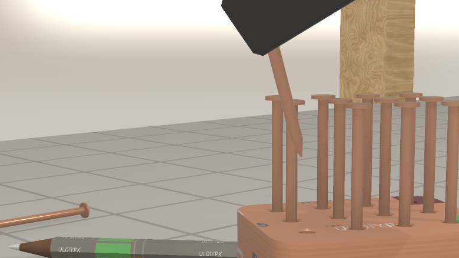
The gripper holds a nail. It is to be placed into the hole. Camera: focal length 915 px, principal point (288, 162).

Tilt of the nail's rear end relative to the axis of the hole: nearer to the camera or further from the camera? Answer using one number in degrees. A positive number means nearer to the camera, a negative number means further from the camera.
+15
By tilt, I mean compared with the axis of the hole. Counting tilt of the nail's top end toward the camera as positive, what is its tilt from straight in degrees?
15°
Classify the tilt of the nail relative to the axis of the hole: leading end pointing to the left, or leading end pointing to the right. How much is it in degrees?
Right, 14°
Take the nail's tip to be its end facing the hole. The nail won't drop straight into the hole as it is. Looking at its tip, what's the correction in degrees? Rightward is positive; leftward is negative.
-14°
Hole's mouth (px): (307, 231)
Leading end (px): (301, 156)
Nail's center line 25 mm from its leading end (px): (277, 66)
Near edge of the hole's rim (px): (307, 233)
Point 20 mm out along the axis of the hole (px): (307, 154)
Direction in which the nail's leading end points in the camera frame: [0.24, 0.89, 0.40]
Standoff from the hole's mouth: 19.5 mm
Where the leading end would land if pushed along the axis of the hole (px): (300, 230)
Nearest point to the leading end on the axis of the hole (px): (307, 156)
